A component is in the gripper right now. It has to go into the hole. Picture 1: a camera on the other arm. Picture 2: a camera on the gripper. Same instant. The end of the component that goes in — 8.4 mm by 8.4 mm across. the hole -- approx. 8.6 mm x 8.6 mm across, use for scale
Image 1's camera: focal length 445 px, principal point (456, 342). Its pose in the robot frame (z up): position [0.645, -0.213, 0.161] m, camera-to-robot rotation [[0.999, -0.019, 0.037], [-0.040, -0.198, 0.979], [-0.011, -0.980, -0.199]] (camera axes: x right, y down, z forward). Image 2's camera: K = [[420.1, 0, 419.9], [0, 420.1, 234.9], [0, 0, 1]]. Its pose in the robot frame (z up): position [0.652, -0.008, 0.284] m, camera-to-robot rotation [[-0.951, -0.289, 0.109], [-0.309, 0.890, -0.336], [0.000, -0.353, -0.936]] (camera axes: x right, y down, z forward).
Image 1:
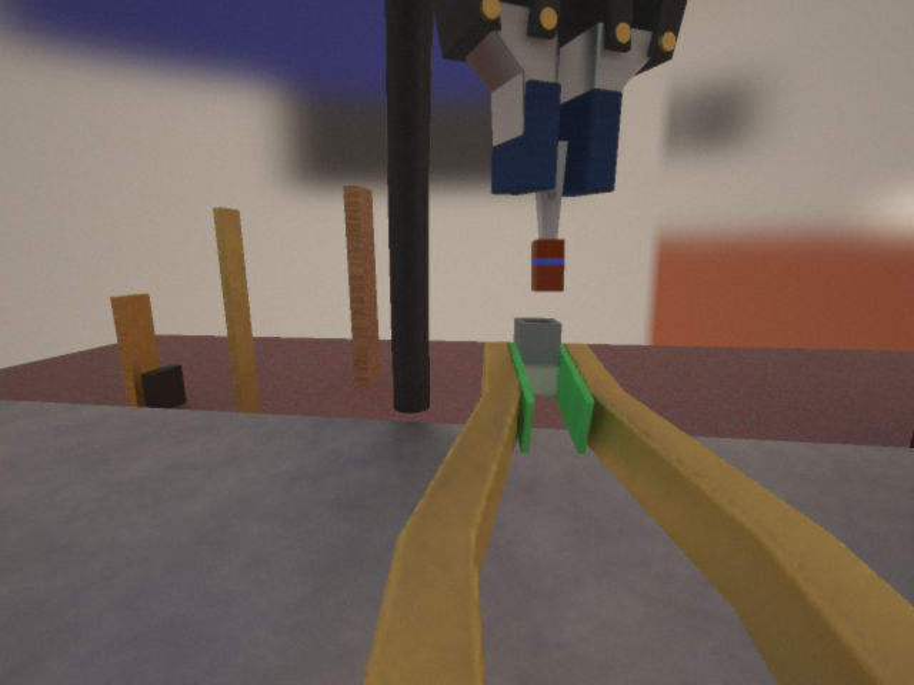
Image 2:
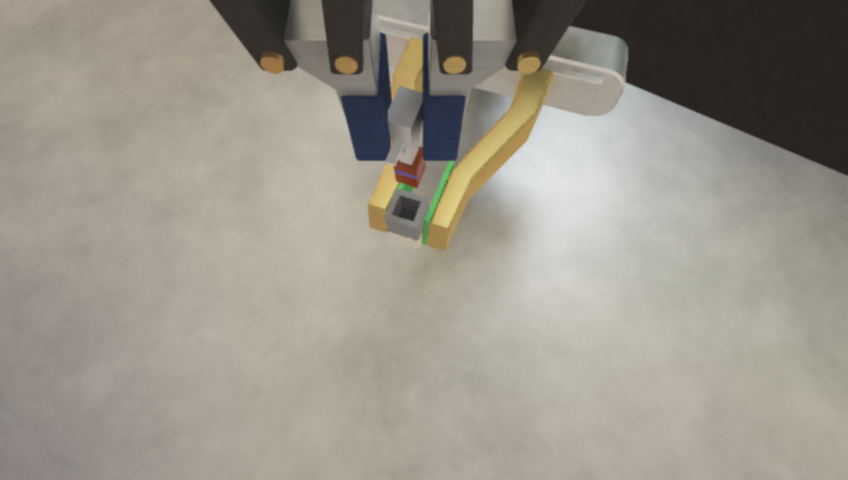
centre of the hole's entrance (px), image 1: (537, 320)
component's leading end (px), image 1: (547, 291)
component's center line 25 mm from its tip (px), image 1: (548, 206)
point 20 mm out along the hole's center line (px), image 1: (540, 258)
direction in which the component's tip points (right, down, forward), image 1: [0.01, 0.99, 0.15]
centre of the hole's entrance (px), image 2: (406, 207)
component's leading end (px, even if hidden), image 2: (410, 175)
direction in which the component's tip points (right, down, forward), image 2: [0.01, 0.31, 0.95]
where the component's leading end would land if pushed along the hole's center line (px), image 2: (412, 188)
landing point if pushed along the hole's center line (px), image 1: (545, 324)
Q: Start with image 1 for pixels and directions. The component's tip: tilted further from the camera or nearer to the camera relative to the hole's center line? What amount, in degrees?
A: nearer, 2 deg
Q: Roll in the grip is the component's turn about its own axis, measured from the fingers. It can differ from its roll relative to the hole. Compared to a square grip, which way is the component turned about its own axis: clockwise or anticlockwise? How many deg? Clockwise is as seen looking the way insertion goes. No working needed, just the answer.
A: clockwise, 20 deg
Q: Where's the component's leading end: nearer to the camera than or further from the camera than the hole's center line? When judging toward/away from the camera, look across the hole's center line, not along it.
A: nearer
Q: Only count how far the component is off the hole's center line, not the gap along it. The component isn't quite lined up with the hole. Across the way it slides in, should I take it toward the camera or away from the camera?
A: away
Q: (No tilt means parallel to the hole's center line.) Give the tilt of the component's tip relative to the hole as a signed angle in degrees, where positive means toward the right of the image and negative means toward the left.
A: +3°
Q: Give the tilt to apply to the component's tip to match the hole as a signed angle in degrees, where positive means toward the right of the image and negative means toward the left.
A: -3°
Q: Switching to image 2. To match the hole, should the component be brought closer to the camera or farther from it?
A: Closer
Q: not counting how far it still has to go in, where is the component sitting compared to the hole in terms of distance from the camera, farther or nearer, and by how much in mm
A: farther, 7.8 mm
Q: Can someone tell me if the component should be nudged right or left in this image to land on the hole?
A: It should be nudged left.
